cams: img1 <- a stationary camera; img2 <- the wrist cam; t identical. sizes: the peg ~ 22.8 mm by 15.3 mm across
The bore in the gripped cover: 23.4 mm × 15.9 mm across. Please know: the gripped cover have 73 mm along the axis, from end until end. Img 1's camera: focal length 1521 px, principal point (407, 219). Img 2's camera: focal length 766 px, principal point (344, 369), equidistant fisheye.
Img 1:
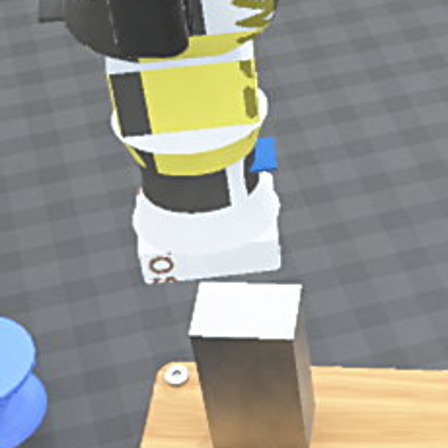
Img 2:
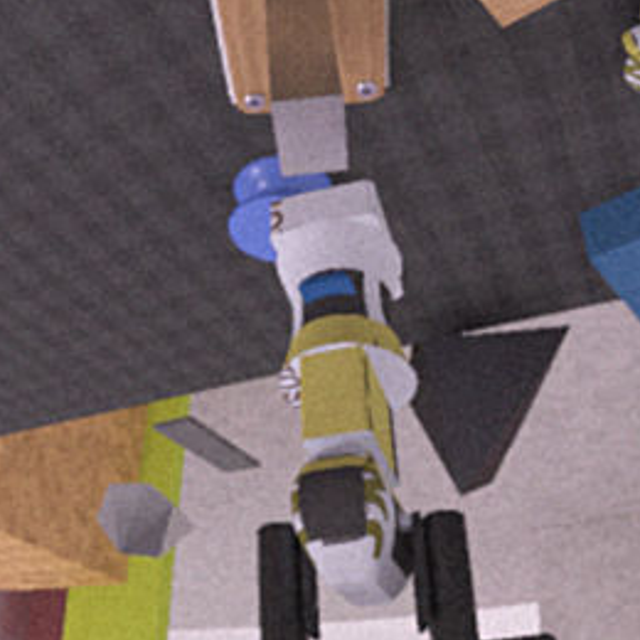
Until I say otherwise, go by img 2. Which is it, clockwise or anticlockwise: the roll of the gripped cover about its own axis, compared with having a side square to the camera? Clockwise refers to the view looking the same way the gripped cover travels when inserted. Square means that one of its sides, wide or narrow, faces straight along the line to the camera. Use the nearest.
Anticlockwise
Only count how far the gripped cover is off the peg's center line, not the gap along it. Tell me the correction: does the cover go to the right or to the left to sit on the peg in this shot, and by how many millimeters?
To the left, 3.1 millimeters
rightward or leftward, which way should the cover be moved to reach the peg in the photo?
leftward
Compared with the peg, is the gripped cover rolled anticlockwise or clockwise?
Anticlockwise
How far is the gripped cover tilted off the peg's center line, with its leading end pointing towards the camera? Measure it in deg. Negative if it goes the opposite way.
0
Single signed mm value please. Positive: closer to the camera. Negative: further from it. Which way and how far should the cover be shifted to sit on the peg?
4.2
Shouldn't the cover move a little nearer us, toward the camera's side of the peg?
Yes
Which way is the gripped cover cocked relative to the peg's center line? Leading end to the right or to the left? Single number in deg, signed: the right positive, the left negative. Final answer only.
3
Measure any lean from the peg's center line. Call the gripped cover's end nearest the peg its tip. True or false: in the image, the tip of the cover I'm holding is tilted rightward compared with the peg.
True
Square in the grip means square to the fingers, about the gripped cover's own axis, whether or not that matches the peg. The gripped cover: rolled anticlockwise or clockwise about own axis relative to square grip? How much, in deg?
12° anticlockwise
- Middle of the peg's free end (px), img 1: (245, 310)
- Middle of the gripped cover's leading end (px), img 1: (211, 242)
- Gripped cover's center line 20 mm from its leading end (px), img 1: (199, 171)
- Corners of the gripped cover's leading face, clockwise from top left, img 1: (143, 216), (274, 202), (281, 270), (144, 285)
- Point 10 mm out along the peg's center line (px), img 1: (240, 280)
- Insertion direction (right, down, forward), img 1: [0.03, 0.69, 0.72]
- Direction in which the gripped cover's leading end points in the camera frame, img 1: [0.03, 0.72, 0.69]
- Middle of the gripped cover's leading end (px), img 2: (337, 233)
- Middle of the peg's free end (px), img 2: (311, 137)
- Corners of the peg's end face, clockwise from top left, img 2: (270, 102), (343, 94), (347, 169), (281, 176)
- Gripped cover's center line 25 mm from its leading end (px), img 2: (345, 336)
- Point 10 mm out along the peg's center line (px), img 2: (314, 168)
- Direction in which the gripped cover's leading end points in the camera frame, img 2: [-0.06, -0.87, 0.49]
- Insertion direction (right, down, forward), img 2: [-0.11, -0.86, 0.49]
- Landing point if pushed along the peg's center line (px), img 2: (326, 149)
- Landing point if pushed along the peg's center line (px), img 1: (225, 320)
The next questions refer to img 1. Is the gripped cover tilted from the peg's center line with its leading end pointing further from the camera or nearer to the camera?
Nearer
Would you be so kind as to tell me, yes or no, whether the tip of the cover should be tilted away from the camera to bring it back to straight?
Yes
